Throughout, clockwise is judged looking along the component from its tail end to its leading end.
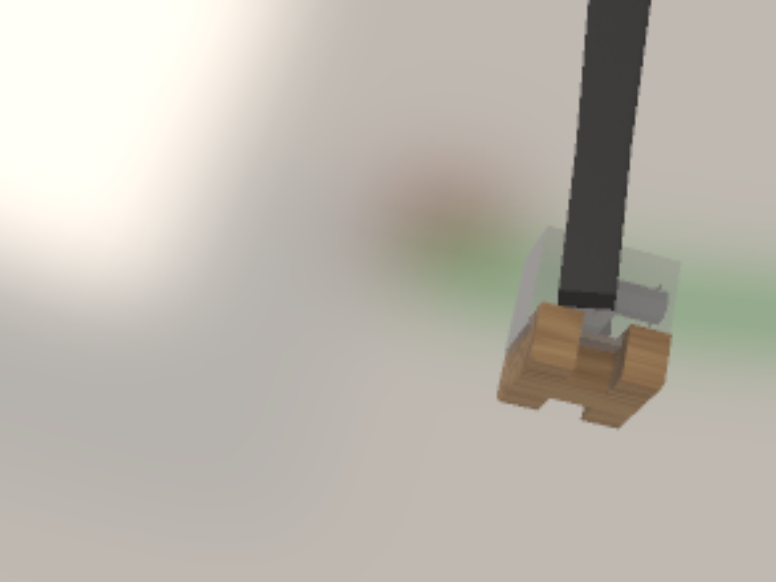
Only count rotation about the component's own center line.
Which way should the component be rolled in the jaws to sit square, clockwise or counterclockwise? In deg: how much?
15° clockwise
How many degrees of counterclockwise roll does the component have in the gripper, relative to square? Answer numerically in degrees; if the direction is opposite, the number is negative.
15
